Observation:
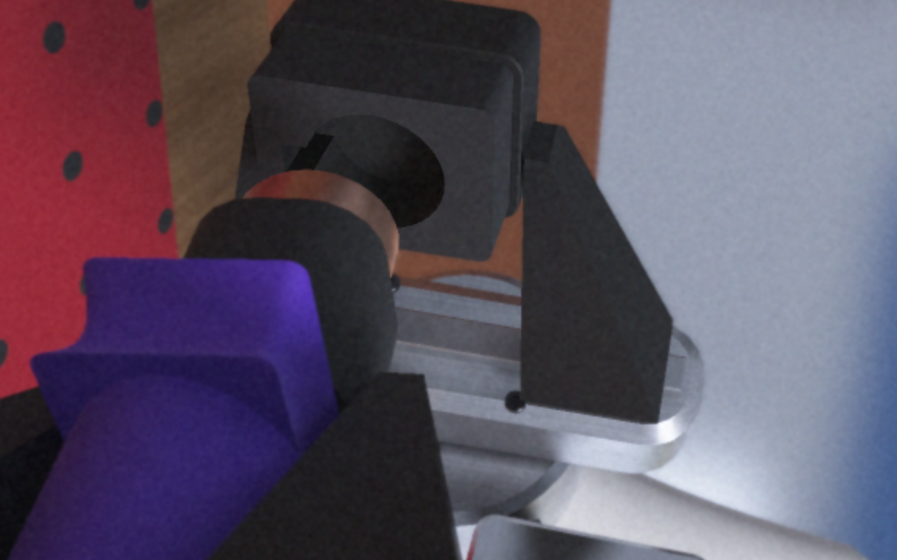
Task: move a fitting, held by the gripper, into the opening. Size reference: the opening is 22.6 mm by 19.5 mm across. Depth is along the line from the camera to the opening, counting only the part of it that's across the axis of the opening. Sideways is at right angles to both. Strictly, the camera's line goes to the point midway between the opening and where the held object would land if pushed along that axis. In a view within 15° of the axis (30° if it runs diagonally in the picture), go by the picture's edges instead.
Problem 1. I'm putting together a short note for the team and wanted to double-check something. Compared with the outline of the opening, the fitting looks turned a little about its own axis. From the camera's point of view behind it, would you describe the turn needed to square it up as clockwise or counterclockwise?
Clockwise
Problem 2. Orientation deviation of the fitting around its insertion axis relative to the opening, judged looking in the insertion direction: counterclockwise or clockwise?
counterclockwise
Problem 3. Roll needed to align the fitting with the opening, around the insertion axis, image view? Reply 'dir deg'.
cw 4
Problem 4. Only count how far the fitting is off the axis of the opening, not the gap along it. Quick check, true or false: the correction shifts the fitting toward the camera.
False
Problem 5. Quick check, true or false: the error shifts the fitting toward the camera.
True
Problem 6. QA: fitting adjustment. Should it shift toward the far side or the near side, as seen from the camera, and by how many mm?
Far side, 5.5 mm
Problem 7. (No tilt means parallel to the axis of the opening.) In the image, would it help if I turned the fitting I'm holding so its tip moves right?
Yes
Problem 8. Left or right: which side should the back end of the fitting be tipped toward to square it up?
Left
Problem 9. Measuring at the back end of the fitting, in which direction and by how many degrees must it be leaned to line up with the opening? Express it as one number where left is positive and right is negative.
+7°
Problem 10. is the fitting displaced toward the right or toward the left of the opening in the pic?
toward the left
